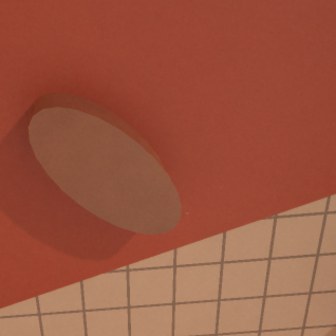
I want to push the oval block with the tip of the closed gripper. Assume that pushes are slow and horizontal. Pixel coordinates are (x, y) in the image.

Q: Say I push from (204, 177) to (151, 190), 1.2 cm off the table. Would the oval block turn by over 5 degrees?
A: Yes
